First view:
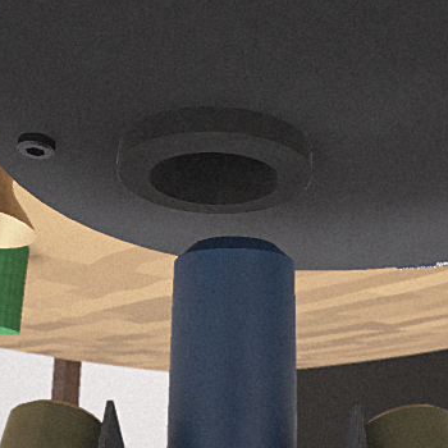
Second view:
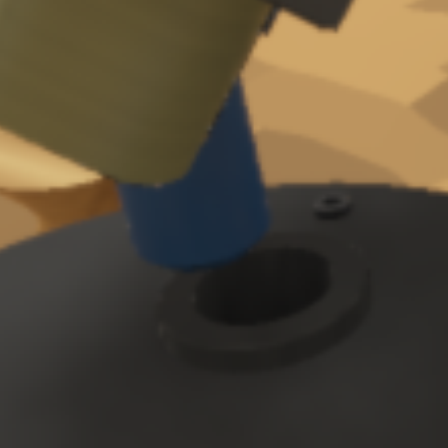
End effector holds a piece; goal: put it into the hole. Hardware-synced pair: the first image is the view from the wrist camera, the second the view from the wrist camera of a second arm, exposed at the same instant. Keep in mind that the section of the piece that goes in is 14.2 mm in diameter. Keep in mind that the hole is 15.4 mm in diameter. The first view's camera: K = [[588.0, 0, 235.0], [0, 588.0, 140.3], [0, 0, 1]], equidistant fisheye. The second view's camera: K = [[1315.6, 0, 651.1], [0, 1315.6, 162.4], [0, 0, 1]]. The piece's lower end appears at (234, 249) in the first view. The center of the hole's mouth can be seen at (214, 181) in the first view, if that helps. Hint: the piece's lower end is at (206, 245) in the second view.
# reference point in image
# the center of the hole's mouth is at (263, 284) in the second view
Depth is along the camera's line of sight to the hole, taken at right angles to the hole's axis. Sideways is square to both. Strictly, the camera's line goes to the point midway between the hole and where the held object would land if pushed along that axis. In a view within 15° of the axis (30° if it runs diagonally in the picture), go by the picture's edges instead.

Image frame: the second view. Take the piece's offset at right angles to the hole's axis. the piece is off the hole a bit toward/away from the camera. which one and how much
toward, 0.8 mm

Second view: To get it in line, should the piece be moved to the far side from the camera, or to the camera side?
To the far side from the camera, 0.8 mm.

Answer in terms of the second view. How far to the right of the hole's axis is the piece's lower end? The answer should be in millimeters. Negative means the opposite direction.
-4.8

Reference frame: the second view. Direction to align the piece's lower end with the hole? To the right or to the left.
Right
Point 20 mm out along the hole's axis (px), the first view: (209, 353)
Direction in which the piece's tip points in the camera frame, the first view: [0.01, -0.89, 0.46]
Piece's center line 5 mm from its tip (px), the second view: (196, 205)
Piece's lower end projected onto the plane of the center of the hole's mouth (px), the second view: (219, 299)
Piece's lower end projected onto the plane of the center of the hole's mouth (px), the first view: (235, 195)
